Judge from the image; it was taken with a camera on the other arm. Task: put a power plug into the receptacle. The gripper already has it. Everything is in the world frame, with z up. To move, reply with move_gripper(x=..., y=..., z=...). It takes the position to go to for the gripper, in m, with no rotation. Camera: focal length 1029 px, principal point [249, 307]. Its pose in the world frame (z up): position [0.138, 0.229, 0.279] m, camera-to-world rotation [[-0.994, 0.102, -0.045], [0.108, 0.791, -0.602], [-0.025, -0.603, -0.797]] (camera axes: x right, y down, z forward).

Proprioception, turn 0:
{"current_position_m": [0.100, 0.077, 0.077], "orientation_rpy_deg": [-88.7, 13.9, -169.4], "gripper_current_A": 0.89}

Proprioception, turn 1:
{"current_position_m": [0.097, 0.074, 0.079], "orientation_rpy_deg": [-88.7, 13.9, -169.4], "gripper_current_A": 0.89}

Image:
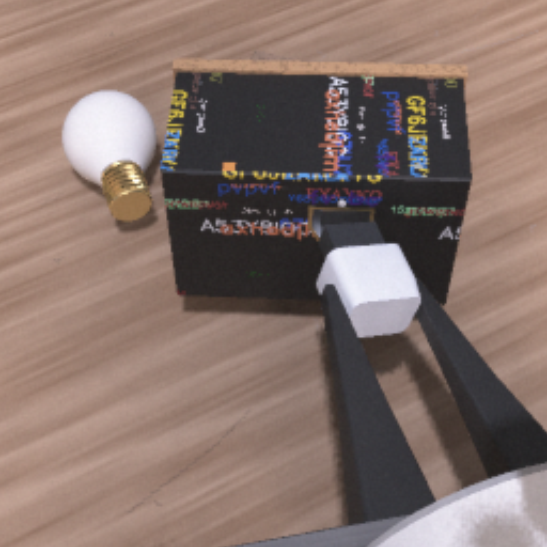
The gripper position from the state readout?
[0.097, 0.074, 0.079]
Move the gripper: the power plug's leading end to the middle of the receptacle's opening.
move_gripper(x=0.097, y=0.069, z=0.078)
